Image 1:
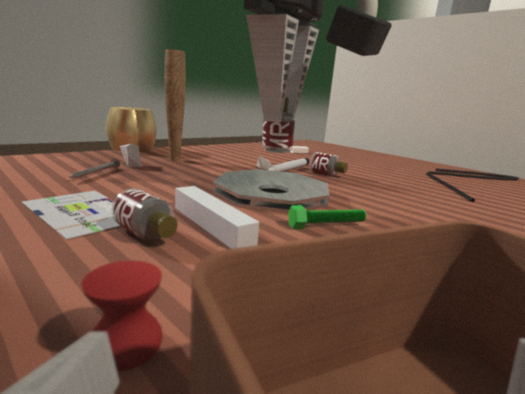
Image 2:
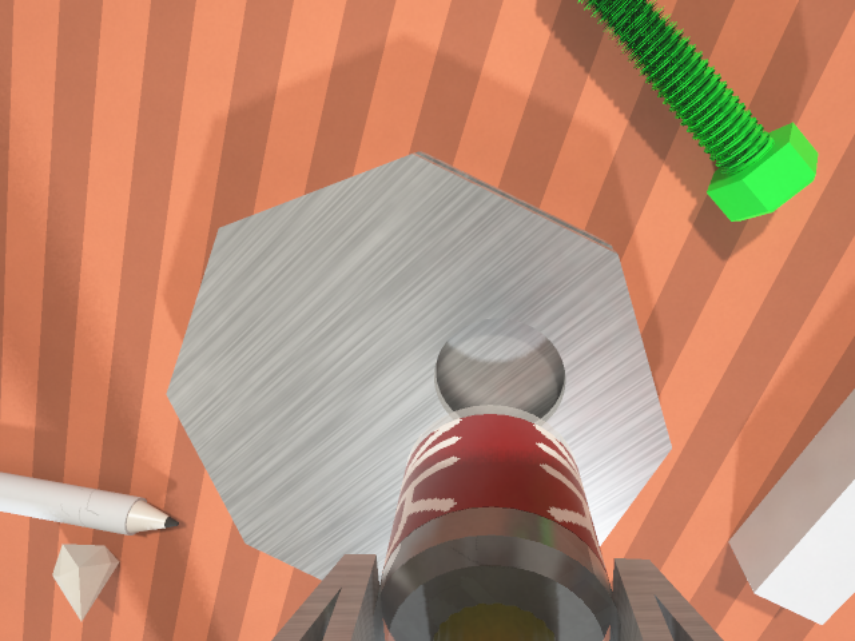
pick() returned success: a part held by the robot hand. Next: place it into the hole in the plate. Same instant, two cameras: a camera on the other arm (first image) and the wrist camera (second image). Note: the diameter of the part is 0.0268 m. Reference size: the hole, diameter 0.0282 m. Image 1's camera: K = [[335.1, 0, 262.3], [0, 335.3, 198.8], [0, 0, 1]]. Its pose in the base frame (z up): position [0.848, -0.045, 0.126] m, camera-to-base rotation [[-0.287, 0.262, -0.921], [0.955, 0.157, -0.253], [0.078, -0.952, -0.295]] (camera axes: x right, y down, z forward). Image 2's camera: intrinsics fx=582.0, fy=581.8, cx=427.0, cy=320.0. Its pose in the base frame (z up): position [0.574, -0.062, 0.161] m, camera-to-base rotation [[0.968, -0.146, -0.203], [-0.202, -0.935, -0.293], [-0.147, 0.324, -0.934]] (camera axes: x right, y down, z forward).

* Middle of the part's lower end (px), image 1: (277, 150)
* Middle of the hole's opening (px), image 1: (273, 188)
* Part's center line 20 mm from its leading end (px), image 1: (278, 126)
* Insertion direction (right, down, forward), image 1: [-0.08, 0.95, 0.29]
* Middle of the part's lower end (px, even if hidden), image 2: (490, 475)
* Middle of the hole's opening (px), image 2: (498, 380)
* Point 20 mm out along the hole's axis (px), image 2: (495, 426)
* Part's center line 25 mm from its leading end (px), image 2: (493, 596)
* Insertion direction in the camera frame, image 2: [0.15, -0.32, 0.93]
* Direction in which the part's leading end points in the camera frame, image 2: [0.09, -0.32, 0.94]
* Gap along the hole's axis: 35 mm
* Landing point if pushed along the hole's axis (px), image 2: (498, 380)
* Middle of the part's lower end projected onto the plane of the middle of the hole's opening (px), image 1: (273, 188)
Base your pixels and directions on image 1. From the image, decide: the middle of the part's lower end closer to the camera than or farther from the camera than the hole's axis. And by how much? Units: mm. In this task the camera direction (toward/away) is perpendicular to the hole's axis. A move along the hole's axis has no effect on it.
0 mm
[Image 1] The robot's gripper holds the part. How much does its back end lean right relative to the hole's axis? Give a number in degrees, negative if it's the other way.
-1
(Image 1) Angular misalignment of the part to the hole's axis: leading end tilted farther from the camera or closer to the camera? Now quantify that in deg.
Farther, 3 degrees
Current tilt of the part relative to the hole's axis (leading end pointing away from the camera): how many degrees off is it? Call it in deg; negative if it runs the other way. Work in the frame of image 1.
3
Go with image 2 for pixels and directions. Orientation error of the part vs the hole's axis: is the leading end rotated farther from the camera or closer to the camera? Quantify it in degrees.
0 degrees
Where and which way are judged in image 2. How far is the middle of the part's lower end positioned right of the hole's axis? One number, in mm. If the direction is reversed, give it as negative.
0
